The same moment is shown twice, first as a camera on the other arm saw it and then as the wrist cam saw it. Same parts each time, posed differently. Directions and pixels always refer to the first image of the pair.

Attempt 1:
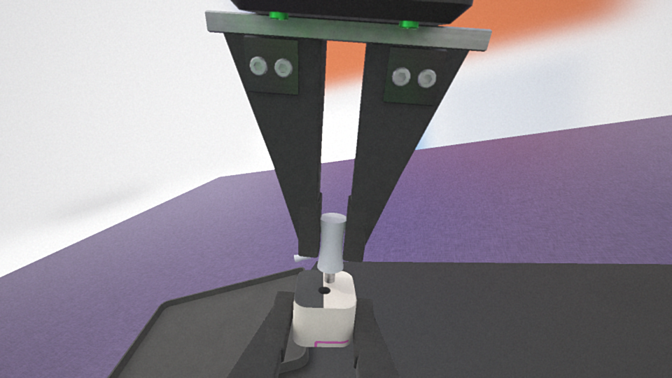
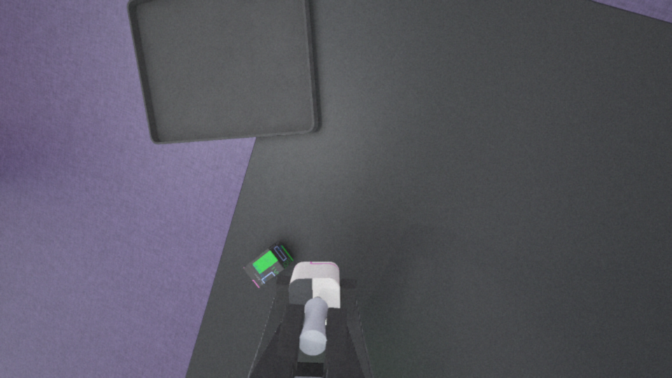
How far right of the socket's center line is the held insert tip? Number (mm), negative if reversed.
2.1

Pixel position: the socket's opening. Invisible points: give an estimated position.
(324, 290)

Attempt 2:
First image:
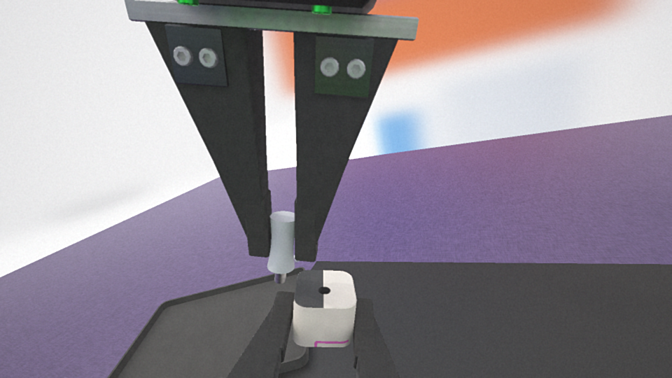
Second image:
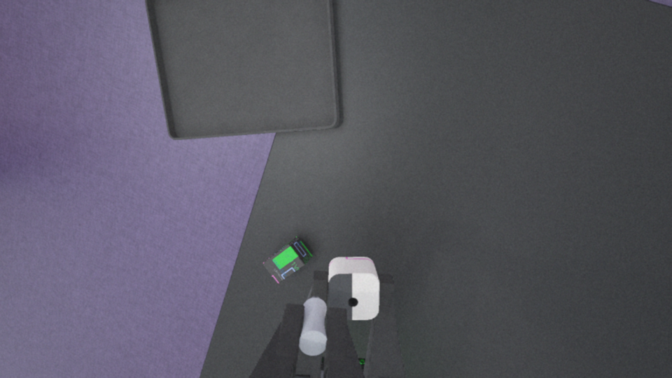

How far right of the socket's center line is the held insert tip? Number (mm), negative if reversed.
-21.6

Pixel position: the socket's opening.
(324, 290)

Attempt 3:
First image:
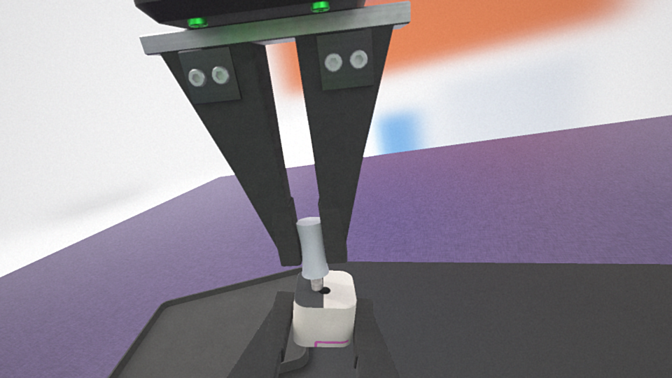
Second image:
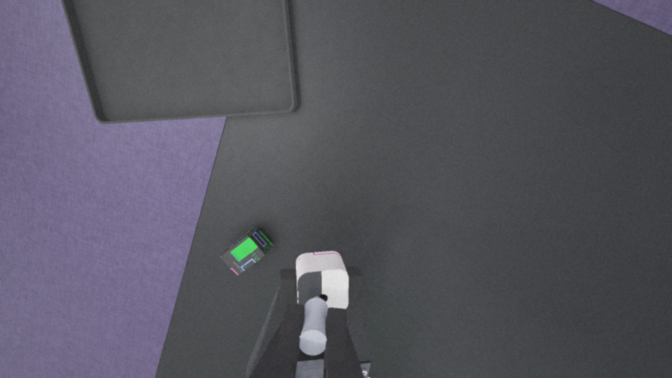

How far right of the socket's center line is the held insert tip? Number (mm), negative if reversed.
-3.4

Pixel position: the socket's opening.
(324, 290)
